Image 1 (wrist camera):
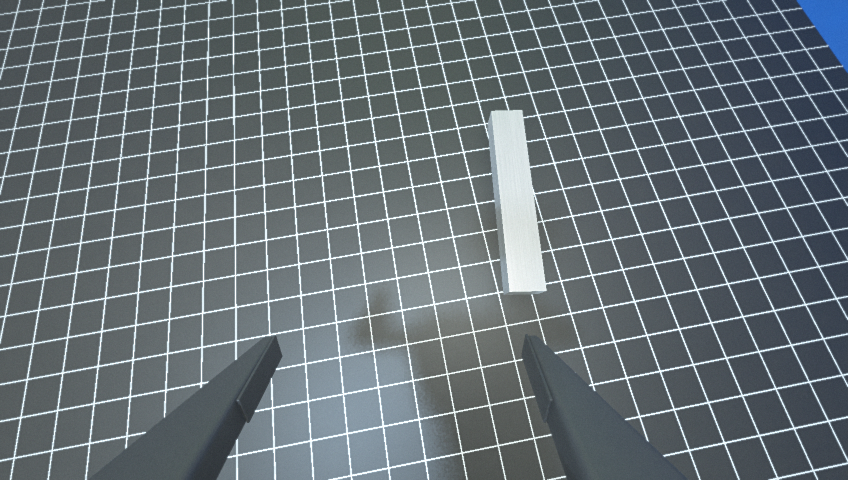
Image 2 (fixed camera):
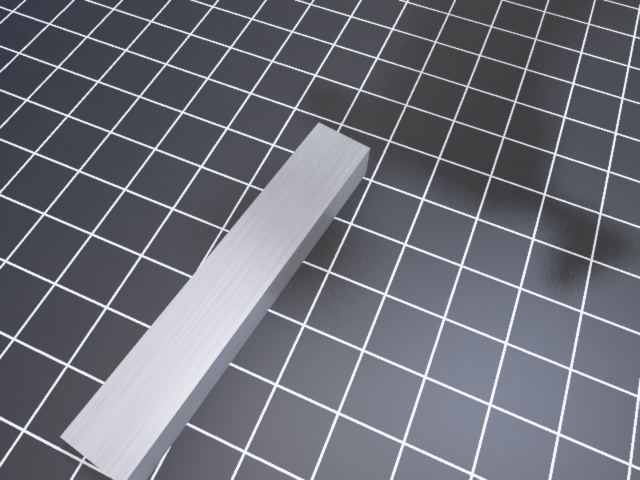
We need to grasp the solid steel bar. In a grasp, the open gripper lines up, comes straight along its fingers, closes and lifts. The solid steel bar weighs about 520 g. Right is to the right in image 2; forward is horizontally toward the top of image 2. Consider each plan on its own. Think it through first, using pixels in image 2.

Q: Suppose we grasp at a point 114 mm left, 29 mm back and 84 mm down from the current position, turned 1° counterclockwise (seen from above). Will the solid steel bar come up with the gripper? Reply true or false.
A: Open fingertips: (163, 162) and (371, 284)
Their height above the table: 27 mm
Way in: clear.
Between the pads: nothing. They close 7 mm to the side of it.
Answer: false

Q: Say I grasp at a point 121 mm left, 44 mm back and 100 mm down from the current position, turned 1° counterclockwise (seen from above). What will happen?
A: Open fingertips: (151, 216) and (349, 340)
Their height above the table: 11 mm
Way in: clear.
The fingers overlap it by 15 mm from their tips.
Width at the pads: 24 mm
Once gripped, the pads press on it head-on.
Weight: about 520 g
Center of mass: (241, 280)
The pads can hold that.
Answer: It's held firmly, and lifts cleanly.

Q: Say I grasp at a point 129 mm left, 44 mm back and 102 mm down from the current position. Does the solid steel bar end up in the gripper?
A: Open fingertips: (133, 219) and (324, 344)
Their height above the table: 9 mm
Way in: clear.
The fingers overlap it by 18 mm from their tips.
Width at the pads: 24 mm
Once gripped, the pads press on it head-on.
Weight: about 520 g
Center of mass: (241, 280)
The pads can hold that.
Answer: Yes

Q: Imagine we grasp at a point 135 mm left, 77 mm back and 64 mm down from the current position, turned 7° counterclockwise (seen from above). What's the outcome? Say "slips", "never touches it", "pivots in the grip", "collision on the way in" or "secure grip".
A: Open fingertips: (39, 264) and (316, 412)
Their height above the table: 47 mm
Way in: clear.
Between the pads: nothing. They close 36 mm short of it.
Answer: never touches it

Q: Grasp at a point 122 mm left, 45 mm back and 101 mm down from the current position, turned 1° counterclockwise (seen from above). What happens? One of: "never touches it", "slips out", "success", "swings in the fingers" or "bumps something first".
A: Open fingertips: (148, 222) and (345, 346)
Their height above the table: 10 mm
Way in: clear.
The fingers overlap it by 17 mm from their tips.
Width at the pads: 24 mm
Once gripped, the pads press on it head-on.
Weight: about 520 g
Center of mass: (241, 280)
The pads can hold that.
Answer: success
